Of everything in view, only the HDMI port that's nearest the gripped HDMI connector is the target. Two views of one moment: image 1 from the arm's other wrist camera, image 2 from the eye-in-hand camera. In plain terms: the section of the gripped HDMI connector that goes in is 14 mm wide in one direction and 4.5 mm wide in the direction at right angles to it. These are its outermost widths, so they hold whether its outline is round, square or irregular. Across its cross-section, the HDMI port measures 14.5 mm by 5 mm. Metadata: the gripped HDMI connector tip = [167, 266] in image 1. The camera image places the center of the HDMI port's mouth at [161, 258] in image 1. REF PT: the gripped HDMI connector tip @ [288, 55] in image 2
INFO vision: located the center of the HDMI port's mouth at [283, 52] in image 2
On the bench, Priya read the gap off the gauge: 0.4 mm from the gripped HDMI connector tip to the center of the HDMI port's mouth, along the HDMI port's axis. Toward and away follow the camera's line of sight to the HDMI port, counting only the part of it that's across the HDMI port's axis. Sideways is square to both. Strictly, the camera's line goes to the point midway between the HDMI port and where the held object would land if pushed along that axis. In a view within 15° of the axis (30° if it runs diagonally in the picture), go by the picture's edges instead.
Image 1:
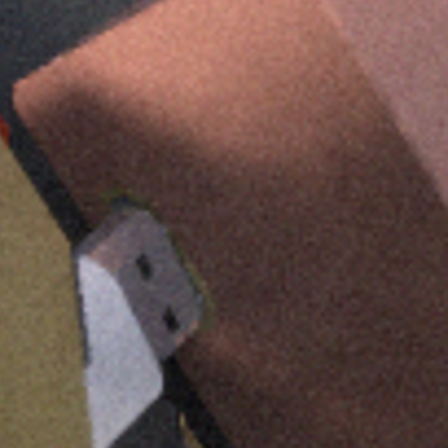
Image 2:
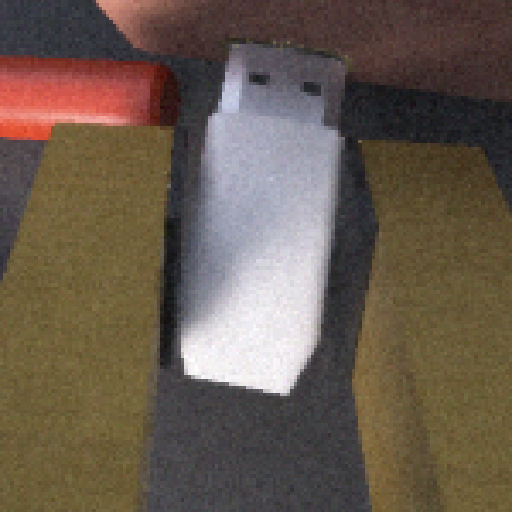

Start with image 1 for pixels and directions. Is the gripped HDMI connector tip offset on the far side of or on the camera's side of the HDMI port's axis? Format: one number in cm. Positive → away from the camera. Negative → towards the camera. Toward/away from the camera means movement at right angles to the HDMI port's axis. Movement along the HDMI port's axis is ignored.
-0.05
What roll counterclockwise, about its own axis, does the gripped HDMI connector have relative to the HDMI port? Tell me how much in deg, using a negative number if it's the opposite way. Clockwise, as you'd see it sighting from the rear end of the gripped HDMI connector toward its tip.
-15
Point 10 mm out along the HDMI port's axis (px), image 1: [94, 316]
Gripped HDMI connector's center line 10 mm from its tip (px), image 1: [102, 328]
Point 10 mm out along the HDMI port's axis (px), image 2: [267, 131]
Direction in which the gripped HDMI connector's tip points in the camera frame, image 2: [0.18, -0.94, 0.28]
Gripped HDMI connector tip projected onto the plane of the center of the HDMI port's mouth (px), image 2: [289, 51]
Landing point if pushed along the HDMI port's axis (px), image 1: [170, 264]
